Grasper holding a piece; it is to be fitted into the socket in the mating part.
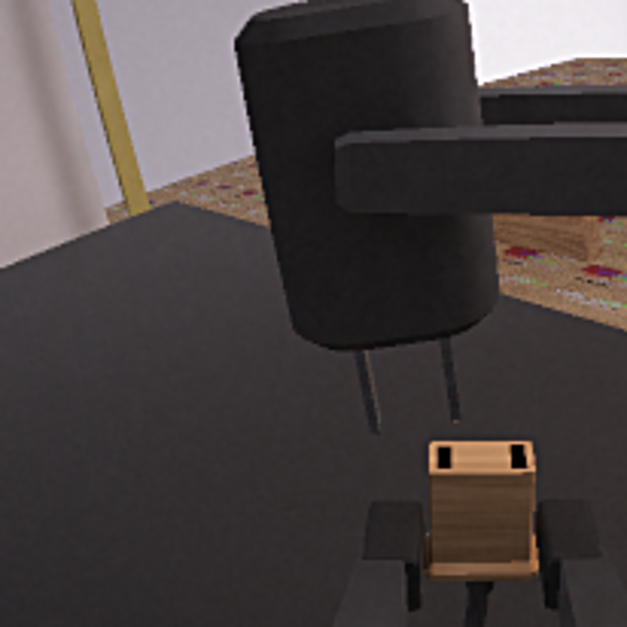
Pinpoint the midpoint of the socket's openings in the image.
(481, 456)
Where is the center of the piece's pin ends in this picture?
(415, 418)
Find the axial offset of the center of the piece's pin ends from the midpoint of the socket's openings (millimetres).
11.6 mm
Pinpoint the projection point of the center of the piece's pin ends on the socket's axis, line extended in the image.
(482, 397)
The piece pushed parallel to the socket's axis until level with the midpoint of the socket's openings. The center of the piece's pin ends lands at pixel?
(417, 479)
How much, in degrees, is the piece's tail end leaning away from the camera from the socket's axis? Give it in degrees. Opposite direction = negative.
-4
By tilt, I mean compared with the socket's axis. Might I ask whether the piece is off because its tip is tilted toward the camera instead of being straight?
No
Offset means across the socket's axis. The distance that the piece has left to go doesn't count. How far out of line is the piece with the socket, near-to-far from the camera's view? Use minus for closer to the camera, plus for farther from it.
-6.6 mm
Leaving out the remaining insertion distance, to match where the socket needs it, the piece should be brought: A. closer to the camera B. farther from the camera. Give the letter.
B
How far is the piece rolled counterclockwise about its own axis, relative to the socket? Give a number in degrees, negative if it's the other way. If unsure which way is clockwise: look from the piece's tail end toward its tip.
5
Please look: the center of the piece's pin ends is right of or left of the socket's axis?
left
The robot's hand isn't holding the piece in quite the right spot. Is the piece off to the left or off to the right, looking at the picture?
It's off to the left.
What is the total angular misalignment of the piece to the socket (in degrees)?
8 deg
